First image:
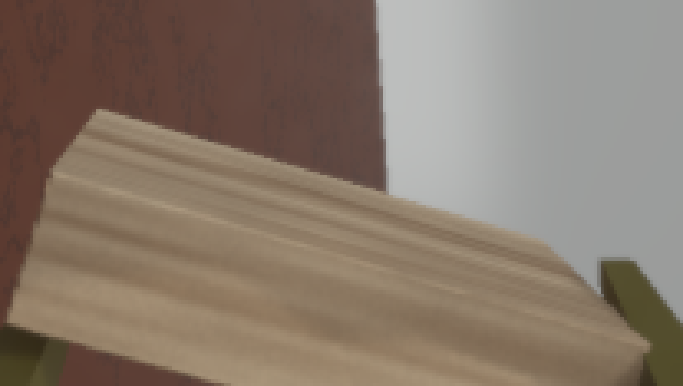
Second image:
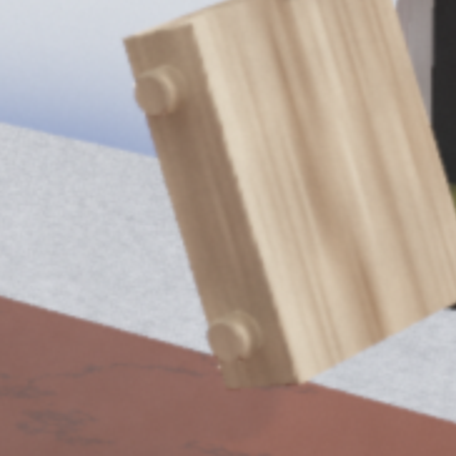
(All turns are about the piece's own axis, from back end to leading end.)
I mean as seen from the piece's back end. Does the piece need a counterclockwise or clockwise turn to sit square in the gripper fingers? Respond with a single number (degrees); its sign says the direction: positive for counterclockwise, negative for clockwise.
+17.2
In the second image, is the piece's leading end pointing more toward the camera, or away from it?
Toward
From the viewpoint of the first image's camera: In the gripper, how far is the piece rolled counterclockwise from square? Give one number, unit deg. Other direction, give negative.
-17.2
